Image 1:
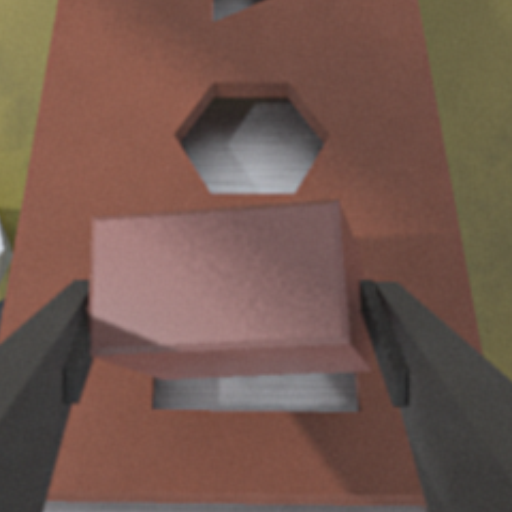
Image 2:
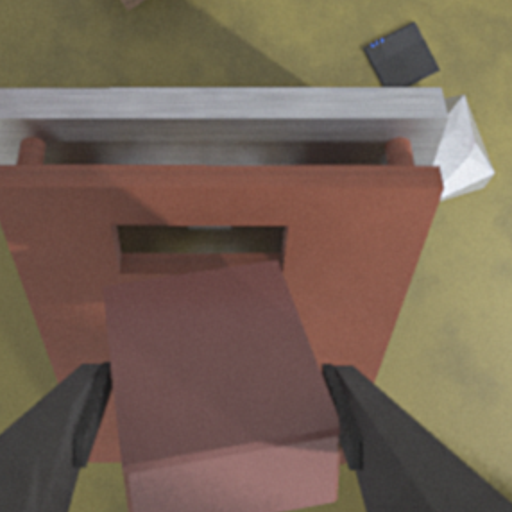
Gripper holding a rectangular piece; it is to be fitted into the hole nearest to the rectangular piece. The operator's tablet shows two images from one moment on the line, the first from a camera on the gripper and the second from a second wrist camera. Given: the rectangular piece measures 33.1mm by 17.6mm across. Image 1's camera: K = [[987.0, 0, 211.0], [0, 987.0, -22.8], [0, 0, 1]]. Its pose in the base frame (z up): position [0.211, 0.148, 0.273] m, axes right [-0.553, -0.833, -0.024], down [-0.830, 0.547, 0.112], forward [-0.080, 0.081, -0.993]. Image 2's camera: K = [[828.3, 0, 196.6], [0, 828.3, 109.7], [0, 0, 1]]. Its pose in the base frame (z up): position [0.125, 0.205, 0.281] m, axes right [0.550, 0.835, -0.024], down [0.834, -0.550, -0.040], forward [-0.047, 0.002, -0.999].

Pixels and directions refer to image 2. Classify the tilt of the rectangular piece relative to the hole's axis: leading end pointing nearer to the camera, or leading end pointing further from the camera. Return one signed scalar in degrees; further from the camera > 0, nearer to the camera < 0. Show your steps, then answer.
If it were straight, the rectangular piece would be seen about 63° from end-on
It's seen about 44° from end-on
Its back end leans 63 - 44 = 19° nearer to the camera, so its leading end points further from the camera
=> +19
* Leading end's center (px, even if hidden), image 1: x=264, y=317
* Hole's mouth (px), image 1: x=255, y=354
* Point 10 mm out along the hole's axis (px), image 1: x=256, y=327
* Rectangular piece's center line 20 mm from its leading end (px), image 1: x=241, y=299
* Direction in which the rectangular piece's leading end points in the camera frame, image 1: [0.21, 0.44, 0.88]
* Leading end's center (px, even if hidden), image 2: x=192, y=304
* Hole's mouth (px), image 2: x=200, y=250
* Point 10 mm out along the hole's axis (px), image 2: x=199, y=295
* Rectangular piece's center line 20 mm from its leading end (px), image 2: x=211, y=385
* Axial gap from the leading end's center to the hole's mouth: 11.4 mm
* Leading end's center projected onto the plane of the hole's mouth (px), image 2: x=193, y=253
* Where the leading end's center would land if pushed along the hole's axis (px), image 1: x=262, y=349

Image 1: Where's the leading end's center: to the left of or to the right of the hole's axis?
Right

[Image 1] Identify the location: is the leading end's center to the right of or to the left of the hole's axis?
Right
